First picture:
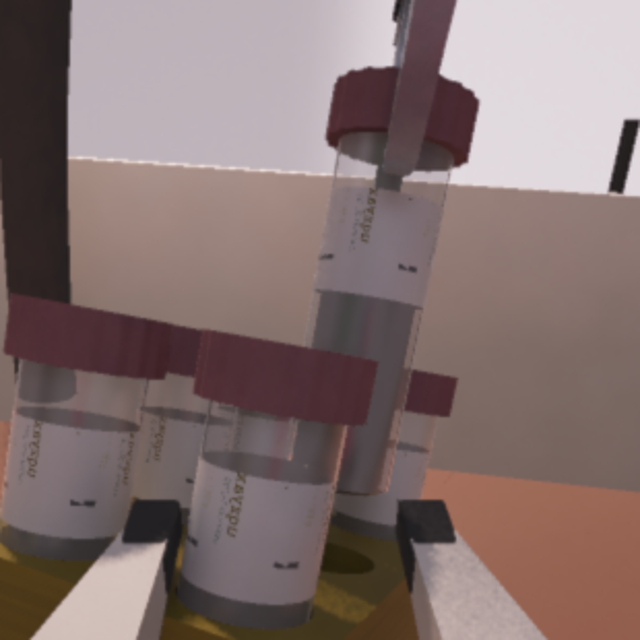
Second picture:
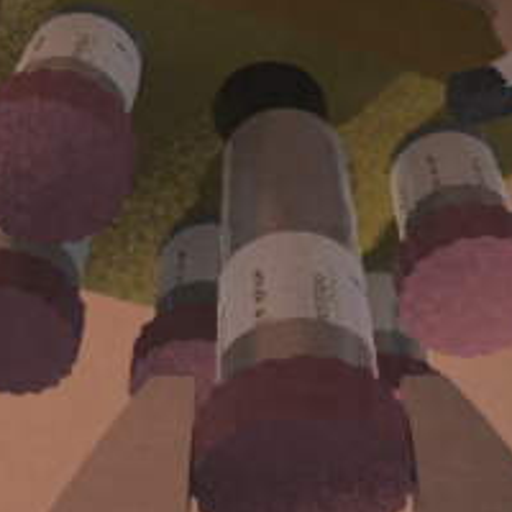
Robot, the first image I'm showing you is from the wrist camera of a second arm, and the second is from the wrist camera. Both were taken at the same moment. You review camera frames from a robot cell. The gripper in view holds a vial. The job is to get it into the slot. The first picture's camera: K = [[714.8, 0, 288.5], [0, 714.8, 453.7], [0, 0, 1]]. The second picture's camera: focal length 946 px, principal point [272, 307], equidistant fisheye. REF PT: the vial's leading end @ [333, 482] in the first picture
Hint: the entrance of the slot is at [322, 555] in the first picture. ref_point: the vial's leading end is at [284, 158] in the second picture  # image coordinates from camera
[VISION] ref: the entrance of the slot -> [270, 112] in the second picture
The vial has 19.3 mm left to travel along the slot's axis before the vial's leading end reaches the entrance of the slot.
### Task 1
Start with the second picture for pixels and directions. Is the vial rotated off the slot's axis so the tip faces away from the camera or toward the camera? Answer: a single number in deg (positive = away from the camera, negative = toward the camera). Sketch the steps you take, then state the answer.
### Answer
If it were straight, the vial would be seen about 32° from end-on
It's seen about 32° from end-on
Its rear end leans 32 - 32 = 0°
=> 0

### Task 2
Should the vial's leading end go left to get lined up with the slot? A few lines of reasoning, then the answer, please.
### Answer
Tip at [284, 158], slot at [270, 112]
Gap along the axis ≈ 19.3 mm
Pushed straight in, it lands at [283, 115]
Its miss has a component of 12.9 px right
Scale that way ≈ 4.27 px/mm
Offset = 12.9 / 4.27 = 3.0 mm
=> yes

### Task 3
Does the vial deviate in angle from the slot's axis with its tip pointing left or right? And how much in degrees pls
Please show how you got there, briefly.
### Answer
Tip at [284, 158]
50 mm back along its center line: [293, 310]
If it were straight, that would be at [287, 308]
The difference has a component of 5.4 px right
At about 5.69 px/mm, that's 5.4 / 5.69 = 0.9 mm
Its rear end leans asin(0.9 / 50) = 1° that way, so its tip points left
=> left, 1°

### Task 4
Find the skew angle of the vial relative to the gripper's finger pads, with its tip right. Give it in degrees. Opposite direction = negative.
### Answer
-1
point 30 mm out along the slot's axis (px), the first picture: [344, 439]
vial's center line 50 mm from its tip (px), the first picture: [372, 275]
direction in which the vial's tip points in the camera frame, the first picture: [-0.17, 0.97, 0.16]
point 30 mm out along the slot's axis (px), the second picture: [270, 182]
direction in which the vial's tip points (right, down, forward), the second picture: [-0.02, -0.66, 0.75]
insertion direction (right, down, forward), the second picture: [0.00, -0.65, 0.76]
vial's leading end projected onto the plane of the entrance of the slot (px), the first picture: [319, 557]
